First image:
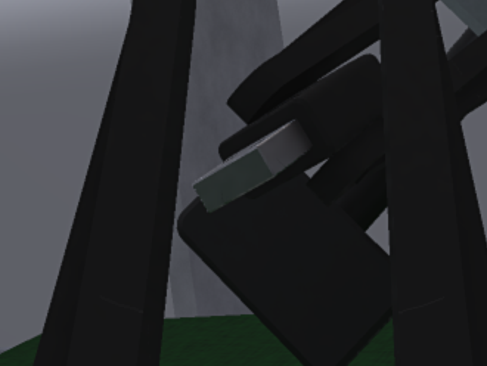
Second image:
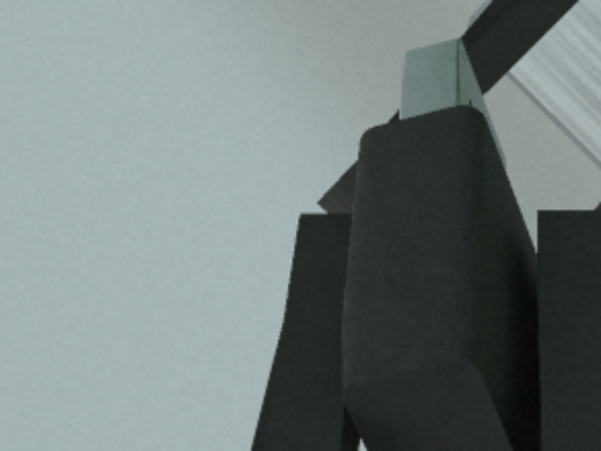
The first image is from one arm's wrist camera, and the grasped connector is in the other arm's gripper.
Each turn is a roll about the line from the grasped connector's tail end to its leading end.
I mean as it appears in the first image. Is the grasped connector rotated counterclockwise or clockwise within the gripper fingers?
Clockwise

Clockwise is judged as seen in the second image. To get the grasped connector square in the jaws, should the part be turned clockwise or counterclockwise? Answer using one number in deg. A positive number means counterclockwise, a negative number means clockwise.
-16

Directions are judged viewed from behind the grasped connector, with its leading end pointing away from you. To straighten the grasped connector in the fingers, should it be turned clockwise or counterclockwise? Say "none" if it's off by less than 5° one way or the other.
Clockwise

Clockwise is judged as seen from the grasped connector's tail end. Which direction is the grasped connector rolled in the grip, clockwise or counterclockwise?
Counterclockwise
